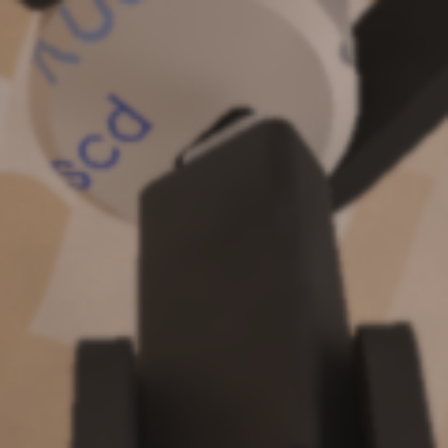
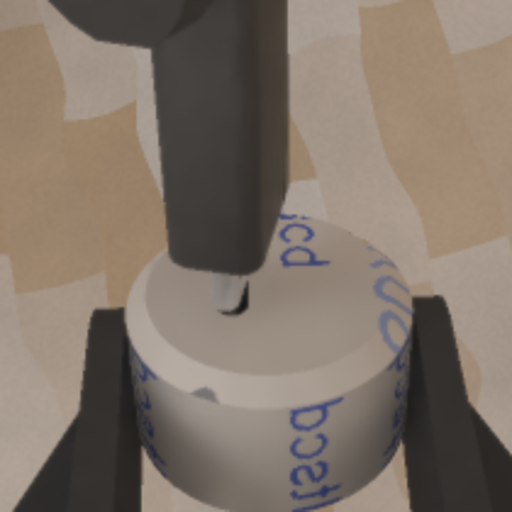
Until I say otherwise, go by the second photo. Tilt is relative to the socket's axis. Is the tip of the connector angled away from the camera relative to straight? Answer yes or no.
yes

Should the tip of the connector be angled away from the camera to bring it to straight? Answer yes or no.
no

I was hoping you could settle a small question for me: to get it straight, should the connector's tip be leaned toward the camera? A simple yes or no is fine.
Yes

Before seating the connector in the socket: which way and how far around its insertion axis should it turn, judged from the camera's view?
counterclockwise 14°

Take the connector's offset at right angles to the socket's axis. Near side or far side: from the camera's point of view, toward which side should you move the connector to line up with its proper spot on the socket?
Far side
